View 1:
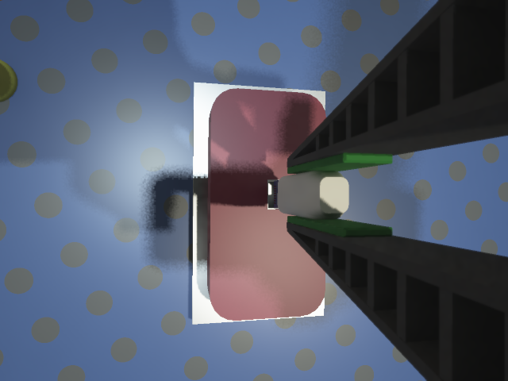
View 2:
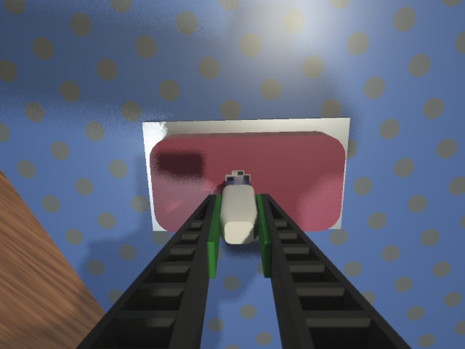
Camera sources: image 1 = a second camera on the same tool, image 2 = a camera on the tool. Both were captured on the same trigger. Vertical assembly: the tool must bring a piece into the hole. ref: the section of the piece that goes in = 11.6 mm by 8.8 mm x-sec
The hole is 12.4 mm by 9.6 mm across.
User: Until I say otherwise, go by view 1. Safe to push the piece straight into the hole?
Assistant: Yes. It's lined up and straight, so slide it straight in.
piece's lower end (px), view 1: (281, 194)
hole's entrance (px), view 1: (276, 194)
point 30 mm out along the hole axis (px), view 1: (298, 194)
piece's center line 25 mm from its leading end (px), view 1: (301, 194)
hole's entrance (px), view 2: (238, 181)
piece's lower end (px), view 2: (238, 186)
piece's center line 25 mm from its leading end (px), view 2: (238, 205)
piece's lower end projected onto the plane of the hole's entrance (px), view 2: (238, 182)
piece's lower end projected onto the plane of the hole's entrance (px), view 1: (275, 194)
